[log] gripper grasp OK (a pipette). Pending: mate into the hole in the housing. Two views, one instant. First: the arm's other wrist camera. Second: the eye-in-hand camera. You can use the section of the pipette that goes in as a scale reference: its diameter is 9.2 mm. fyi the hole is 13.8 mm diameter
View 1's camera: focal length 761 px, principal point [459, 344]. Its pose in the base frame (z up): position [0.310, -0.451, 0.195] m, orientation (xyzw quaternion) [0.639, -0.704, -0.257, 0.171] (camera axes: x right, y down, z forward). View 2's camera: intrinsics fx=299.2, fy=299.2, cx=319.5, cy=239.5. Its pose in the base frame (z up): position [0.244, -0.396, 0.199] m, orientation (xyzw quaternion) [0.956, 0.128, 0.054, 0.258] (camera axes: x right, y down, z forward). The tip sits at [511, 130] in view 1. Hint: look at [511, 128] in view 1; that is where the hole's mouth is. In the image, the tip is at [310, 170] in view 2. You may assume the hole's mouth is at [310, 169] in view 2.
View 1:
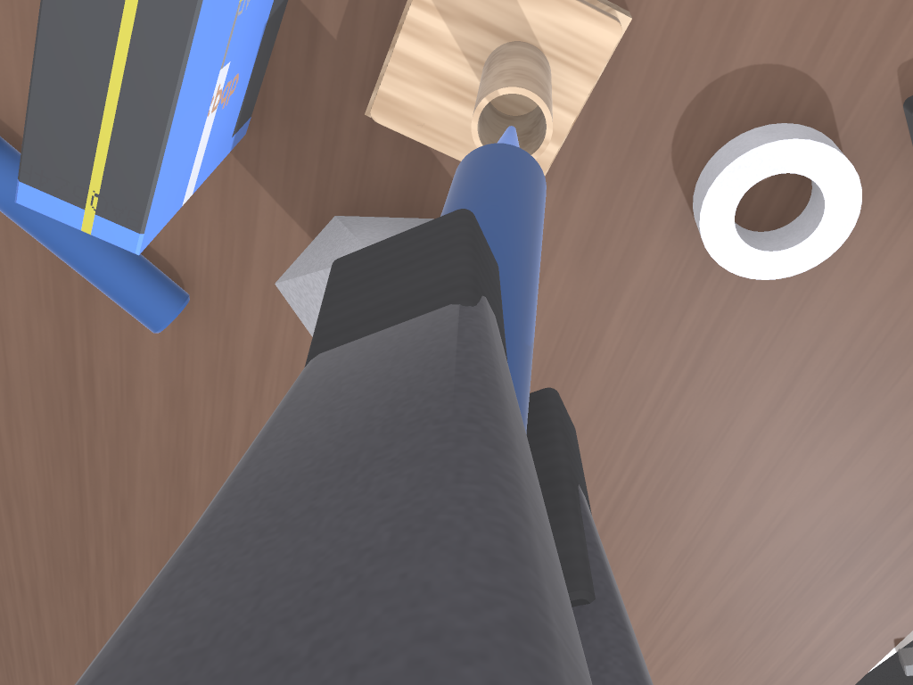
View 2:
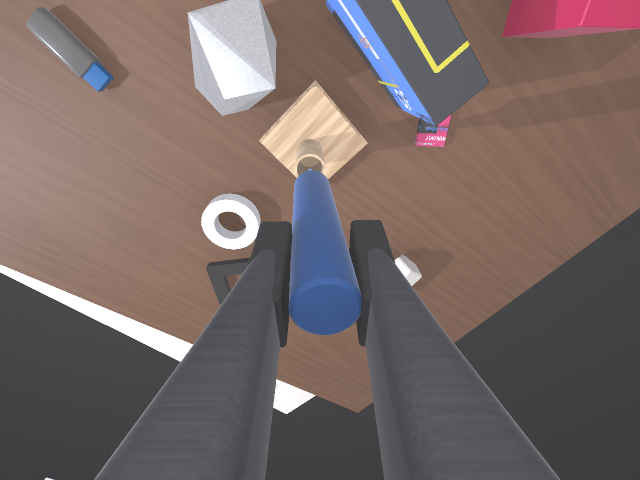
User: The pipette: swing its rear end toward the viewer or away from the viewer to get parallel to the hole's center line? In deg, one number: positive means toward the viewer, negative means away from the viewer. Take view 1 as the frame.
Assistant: 0

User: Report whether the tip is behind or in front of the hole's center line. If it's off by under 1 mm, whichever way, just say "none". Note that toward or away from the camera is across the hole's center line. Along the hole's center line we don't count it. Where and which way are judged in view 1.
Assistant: none

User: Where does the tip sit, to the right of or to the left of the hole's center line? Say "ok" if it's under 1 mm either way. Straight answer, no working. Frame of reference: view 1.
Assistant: ok

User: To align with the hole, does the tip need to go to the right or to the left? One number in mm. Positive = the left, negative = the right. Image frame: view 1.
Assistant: 0.0

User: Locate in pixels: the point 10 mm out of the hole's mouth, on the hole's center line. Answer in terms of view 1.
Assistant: [510, 146]

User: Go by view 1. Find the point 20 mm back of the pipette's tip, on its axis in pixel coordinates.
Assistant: [503, 169]

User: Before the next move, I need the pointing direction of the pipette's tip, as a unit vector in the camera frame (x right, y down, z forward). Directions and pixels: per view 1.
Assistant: [0.13, -0.57, 0.81]

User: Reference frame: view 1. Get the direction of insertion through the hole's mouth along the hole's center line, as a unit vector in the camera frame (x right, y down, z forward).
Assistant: [0.09, -0.58, 0.81]

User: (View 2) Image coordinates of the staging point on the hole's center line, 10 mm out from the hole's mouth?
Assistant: [310, 175]

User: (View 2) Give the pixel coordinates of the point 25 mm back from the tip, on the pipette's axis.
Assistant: [311, 185]

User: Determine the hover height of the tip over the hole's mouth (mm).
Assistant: 1.3 mm

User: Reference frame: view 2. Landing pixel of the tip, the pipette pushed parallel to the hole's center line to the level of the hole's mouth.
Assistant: [310, 169]

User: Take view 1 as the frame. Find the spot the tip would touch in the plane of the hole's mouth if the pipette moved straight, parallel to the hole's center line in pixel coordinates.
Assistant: [511, 128]

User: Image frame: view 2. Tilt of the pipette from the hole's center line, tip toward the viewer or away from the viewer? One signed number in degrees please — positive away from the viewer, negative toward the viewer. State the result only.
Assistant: +2

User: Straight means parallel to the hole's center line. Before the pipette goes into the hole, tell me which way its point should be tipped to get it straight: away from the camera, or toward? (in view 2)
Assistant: Toward
